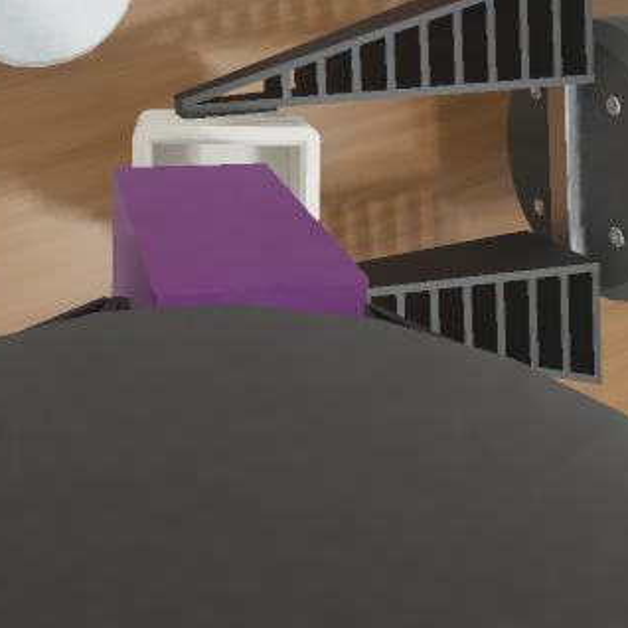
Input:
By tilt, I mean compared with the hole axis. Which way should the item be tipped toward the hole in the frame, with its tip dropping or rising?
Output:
dropping

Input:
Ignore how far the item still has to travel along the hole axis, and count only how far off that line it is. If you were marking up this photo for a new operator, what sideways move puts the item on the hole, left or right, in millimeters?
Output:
Right, 8.4 mm

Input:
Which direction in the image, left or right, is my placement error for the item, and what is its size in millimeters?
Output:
Left, 8.4 mm

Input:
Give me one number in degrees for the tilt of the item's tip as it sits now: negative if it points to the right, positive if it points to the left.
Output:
+9°

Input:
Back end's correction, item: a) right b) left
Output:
b

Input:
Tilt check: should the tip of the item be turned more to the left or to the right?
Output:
right

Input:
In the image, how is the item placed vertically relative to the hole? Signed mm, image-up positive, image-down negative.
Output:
-1.4 mm

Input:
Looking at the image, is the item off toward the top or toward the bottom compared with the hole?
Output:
It's off toward the bottom of the image.

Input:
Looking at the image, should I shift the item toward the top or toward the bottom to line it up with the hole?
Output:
Shift it toward the top of the image.
